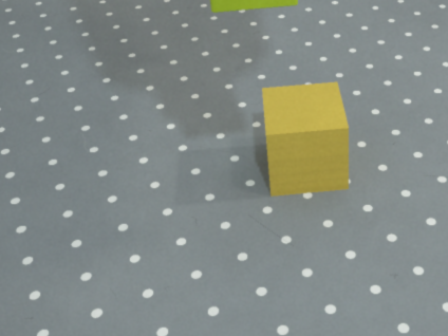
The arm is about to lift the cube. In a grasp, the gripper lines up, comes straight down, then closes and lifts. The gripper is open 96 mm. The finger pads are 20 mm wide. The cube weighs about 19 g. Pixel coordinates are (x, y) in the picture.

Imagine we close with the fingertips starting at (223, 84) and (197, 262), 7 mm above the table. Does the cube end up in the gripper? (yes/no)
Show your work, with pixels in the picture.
Way in: clear.
Between the pads: nothing. They close 9 mm to the side of it.
Answer: no
